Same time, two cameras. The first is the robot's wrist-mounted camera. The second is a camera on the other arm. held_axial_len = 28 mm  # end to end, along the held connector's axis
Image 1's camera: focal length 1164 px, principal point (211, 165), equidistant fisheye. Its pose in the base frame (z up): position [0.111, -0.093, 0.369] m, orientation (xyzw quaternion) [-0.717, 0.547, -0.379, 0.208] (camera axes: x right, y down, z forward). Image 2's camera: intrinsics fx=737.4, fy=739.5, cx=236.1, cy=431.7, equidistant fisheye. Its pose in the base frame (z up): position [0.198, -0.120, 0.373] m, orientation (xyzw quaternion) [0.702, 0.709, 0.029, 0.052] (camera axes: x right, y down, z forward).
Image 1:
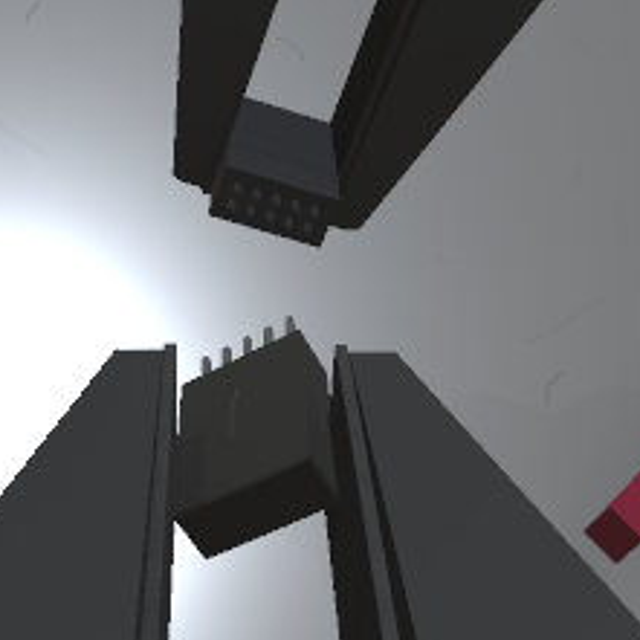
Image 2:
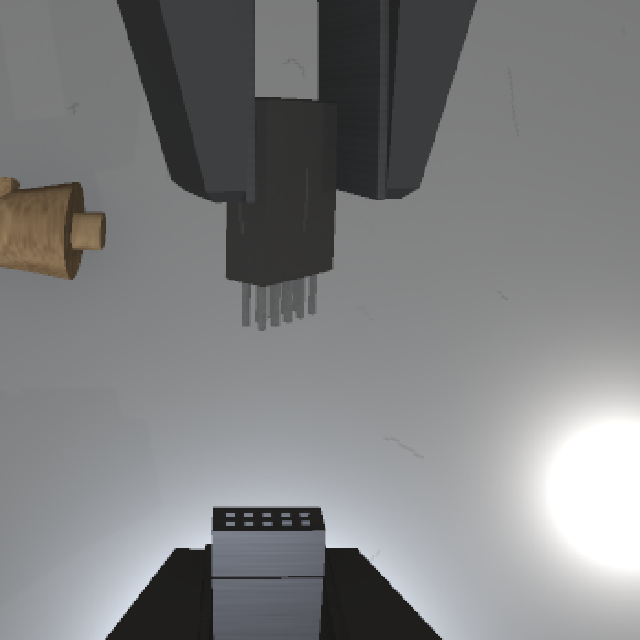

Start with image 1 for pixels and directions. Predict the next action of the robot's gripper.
Tilt the held connector's tail end 4° farther from the camera, pivoting on its tip. Turn it 48° clockwise, as seen from its tail end. Shift the held connector 2 mm right and 3 mm closer to the camera. Then guide it straight in.

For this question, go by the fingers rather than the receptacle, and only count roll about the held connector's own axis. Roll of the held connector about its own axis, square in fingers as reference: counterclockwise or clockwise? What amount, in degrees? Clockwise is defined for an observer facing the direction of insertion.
31° counterclockwise

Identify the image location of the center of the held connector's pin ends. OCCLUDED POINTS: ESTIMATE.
(253, 348)

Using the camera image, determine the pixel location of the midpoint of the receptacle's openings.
(274, 208)

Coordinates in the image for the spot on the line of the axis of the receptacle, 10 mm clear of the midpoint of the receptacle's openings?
(274, 248)

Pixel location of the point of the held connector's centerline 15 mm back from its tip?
(254, 428)

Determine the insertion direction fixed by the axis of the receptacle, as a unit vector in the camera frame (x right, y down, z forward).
[0.04, -0.44, 0.90]

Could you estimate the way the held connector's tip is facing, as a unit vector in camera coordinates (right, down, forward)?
[0.02, -0.37, 0.93]

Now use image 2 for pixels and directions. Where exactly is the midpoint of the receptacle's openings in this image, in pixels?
(267, 518)

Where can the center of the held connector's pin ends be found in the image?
(280, 319)

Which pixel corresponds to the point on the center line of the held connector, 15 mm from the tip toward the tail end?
(282, 202)

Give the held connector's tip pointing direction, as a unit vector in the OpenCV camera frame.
[-0.01, 0.91, 0.41]

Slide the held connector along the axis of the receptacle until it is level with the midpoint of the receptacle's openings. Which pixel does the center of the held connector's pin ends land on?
(276, 506)

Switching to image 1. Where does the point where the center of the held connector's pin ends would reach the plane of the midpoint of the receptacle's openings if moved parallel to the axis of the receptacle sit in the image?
(254, 228)

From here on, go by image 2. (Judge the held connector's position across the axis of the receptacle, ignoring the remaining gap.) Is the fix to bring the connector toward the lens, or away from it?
Toward the lens, 4 mm.

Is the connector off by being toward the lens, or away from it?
Away from the lens, 4 mm.

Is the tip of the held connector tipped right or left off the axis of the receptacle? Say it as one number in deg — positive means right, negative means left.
-1
